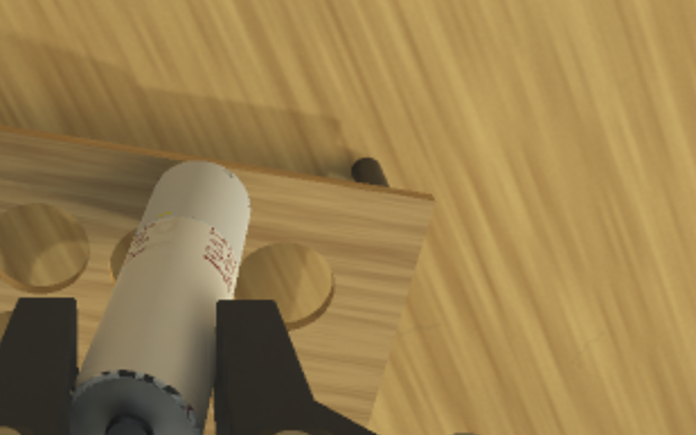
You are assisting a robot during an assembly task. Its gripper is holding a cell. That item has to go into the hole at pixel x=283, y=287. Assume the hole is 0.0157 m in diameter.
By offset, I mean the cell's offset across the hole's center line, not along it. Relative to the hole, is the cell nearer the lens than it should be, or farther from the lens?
Nearer
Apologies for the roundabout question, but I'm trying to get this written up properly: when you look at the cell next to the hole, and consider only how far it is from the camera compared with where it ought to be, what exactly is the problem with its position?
It's too close to the camera
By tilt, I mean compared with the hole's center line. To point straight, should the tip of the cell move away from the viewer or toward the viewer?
toward
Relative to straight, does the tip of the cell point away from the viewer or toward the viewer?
away
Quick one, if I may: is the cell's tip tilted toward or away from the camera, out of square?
Away
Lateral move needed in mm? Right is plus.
10.1 mm
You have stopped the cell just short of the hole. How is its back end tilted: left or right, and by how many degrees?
Left, 10°
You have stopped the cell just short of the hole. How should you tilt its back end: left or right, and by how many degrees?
Right, 10°
